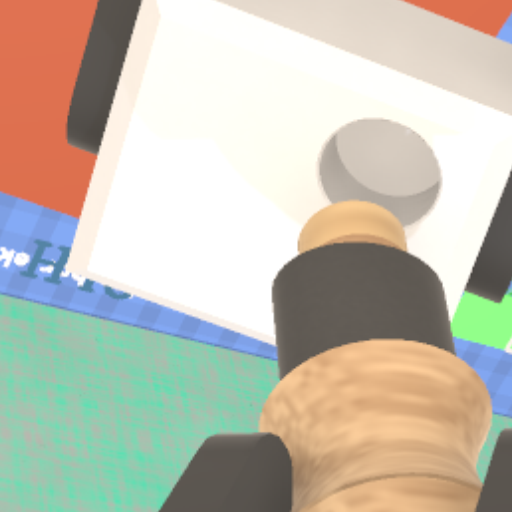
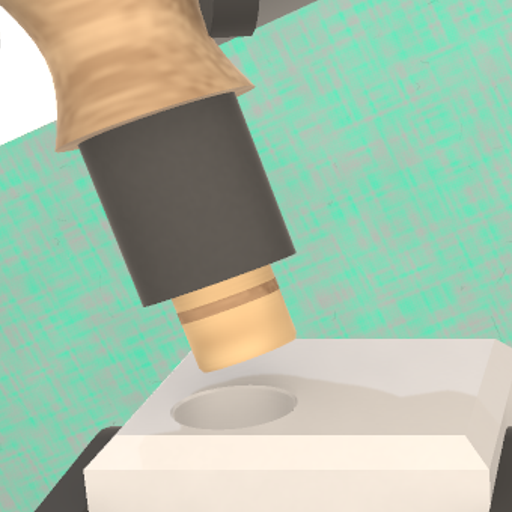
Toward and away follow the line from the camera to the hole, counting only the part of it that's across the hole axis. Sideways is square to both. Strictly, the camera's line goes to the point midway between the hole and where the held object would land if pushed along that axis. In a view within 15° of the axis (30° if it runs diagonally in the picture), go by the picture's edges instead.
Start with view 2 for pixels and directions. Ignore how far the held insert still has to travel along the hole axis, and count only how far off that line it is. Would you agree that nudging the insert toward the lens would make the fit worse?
No

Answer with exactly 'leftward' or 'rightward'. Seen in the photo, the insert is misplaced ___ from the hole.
rightward

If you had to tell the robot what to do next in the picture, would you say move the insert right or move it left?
I'd say move it left.

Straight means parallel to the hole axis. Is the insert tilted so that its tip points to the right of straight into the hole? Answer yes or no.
yes

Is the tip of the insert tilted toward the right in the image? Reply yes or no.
yes

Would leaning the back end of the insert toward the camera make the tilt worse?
No

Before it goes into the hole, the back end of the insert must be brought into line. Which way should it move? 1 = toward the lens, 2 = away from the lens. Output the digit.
1

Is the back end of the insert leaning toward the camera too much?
No
